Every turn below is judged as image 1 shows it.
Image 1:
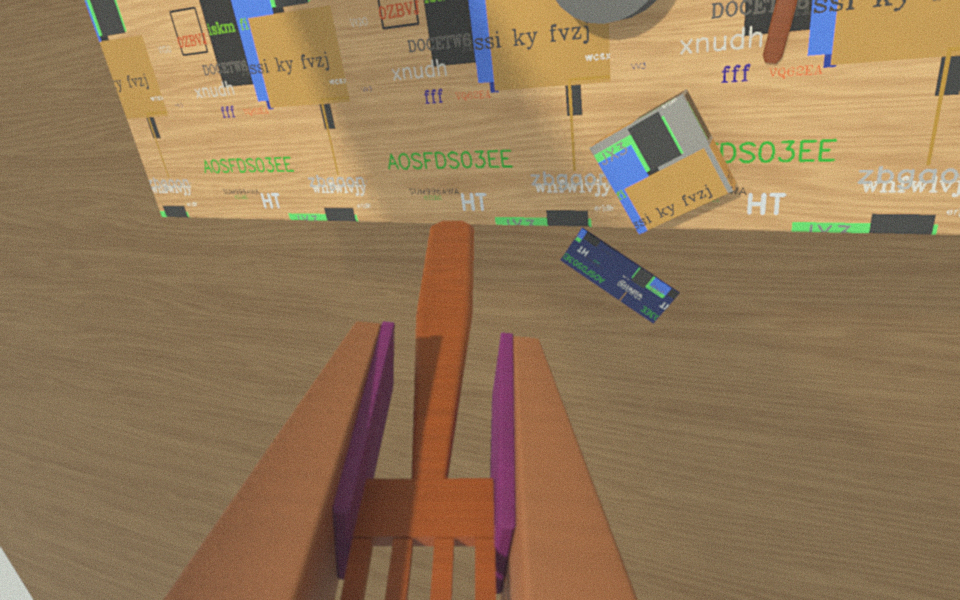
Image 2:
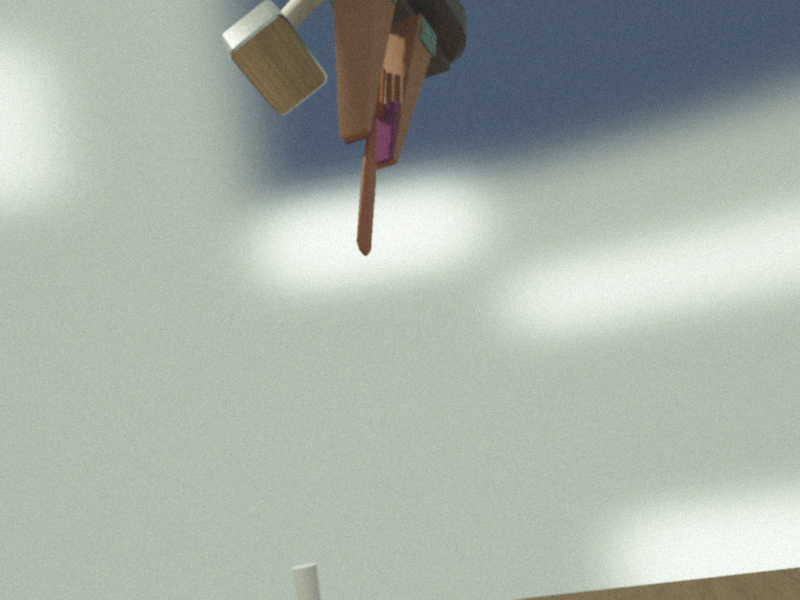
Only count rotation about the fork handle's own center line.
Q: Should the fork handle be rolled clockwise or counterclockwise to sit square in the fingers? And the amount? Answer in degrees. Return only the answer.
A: 6 deg clockwise

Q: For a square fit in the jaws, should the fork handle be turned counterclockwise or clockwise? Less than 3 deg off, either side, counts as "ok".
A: clockwise
